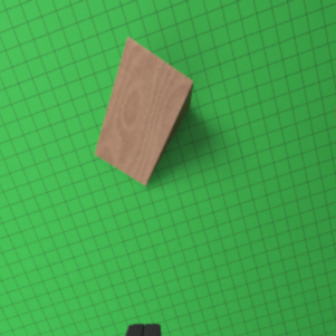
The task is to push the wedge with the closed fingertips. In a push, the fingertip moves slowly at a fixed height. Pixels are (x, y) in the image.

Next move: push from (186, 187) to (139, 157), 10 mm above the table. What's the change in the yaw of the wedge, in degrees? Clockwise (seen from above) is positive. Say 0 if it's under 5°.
22
